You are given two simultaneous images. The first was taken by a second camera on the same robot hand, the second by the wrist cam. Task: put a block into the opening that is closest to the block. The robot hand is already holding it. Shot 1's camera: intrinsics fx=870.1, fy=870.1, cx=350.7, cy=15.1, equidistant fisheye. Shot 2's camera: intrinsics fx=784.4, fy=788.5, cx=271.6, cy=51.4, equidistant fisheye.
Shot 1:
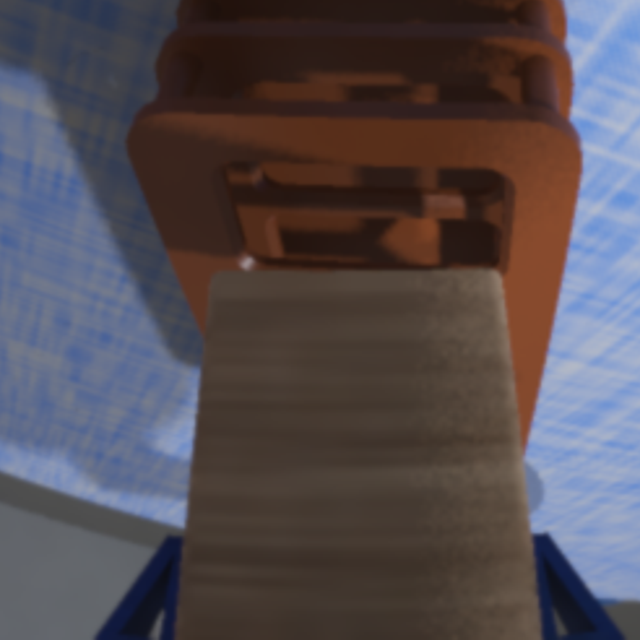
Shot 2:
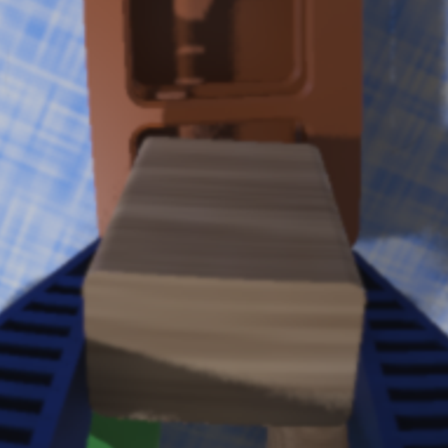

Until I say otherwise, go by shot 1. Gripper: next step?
Swing the block's tail end 6° left, pivoting on its tip. Twist it 4° counterclockwise, as seen from its tail end. Shift the block 2 mm to the near side. Then guide it straight in.
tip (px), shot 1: (356, 317)
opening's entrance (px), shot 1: (365, 229)
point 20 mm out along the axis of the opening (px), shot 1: (350, 352)
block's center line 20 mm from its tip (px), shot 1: (357, 455)
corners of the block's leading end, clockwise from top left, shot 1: (208, 269), (503, 266), (482, 354), (230, 356)
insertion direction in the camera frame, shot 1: [0.11, -0.64, 0.76]
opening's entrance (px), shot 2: (223, 180)
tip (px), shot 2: (228, 194)
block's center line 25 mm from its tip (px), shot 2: (226, 242)
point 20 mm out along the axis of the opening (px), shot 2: (232, 212)
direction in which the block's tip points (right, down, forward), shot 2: [-0.04, -0.17, 0.98]
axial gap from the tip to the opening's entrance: 14 mm
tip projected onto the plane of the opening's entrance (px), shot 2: (223, 173)
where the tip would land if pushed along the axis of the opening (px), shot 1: (366, 235)
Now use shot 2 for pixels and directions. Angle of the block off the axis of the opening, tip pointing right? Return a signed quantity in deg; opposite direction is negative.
6
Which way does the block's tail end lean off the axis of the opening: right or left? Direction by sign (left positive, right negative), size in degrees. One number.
6
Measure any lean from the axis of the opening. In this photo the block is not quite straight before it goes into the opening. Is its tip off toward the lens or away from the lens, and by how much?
Away from the lens, 2°
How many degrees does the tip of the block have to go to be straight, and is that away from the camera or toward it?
2°, toward the camera
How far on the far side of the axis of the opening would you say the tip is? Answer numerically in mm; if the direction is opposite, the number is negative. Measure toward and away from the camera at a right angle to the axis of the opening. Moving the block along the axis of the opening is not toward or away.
-2
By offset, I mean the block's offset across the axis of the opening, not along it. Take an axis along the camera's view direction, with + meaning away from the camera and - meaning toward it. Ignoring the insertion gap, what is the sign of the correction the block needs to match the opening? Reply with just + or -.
+
